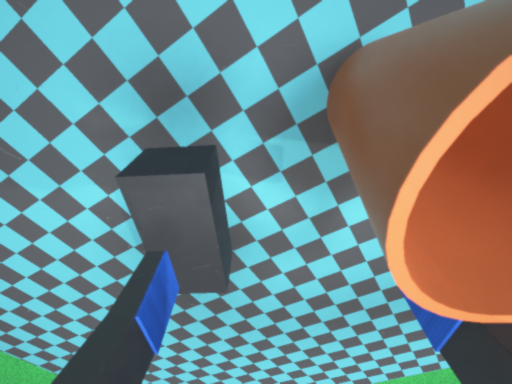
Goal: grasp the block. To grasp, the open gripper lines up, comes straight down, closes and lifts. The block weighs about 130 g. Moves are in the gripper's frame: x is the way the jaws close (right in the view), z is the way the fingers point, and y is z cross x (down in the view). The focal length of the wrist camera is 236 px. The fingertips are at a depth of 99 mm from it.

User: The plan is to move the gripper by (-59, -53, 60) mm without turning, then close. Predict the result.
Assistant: The fingers miss it, and close on air.

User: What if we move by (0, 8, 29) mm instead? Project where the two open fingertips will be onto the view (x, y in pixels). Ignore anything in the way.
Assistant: (192, 237) and (372, 233)

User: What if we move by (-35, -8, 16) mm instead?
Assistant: (105, 233) and (313, 228)
